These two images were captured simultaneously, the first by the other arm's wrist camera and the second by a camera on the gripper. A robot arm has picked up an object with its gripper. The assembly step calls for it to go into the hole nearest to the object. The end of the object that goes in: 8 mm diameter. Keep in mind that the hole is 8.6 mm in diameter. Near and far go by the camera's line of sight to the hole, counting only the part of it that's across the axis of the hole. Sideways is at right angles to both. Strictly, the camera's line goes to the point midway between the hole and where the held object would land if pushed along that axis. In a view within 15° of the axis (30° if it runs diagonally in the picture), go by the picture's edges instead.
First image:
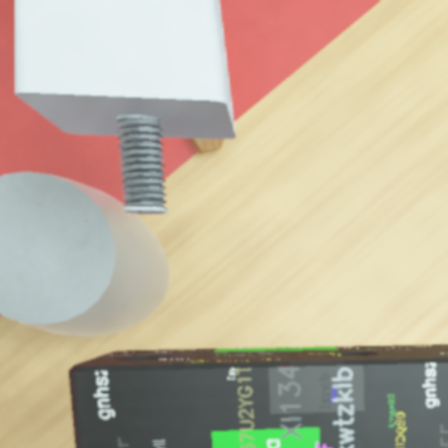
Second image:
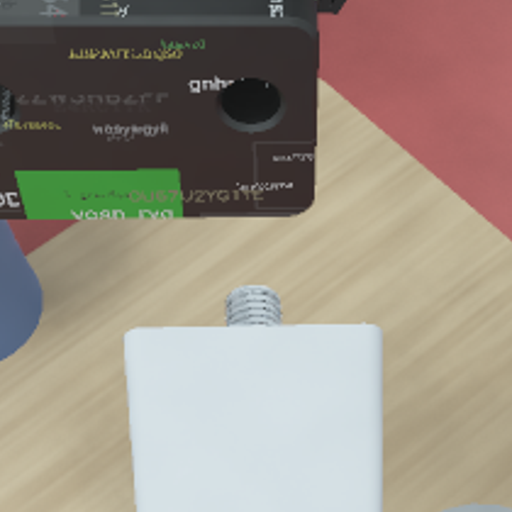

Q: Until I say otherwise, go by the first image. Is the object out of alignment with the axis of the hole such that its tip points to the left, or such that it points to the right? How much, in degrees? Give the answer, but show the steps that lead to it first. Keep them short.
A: Tip at [145, 212]
30 mm back along its center line: [133, 38]
If it were straight, that would be at [133, 38]
The difference has a component of 0.0 px to the left
At about 6.04 px/mm, that's 0.0 / 6.04 = 0.0 mm
Its rear end leans asin(0.0 / 30) = 0° that way
Answer: 0°
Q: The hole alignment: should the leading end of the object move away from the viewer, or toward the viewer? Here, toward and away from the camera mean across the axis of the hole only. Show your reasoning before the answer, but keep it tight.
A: The first image: tip at [145, 212], hole at [142, 358]
The second image: tip at [253, 300], hole at [250, 105]
Let g be the gap along the axis, d the offset away from the first image's camera, and s the offset to the right in the first image
s ≈ 2.4 mm
In the first image it looks 27.0 mm out along the axis: 1.0 g + 0.08 d = 27.0
In the second image it looks 25.9 mm out along the axis: 0.7 g + 0.71 d + 0.11 s = 25.9
Solving: g = 26.2 mm, d = 10.3 mm
Answer: Toward
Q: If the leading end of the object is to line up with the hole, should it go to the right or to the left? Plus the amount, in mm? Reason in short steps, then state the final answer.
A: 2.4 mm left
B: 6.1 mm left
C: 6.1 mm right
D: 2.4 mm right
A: Tip at [145, 212], hole at [142, 358]
Gap along the axis ≈ 26.2 mm
Pushed straight in, it lands at [155, 353]
Its miss has a component of 13.8 px to the right
Scale that way ≈ 5.77 px/mm
Offset = 13.8 / 5.77 = 2.4 mm
Answer: A
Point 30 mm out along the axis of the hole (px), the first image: [129, 183]
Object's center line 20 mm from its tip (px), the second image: [257, 420]
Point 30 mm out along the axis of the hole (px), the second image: [257, 273]
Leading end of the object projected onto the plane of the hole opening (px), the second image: [247, 160]
